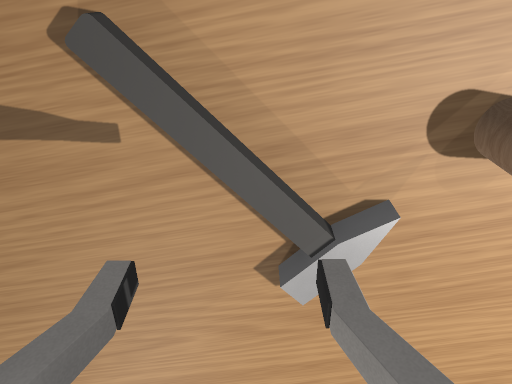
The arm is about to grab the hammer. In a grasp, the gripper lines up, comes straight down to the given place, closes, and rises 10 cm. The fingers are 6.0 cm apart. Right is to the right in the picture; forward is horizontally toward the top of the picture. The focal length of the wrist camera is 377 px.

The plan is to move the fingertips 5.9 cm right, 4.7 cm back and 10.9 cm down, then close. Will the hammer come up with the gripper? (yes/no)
no
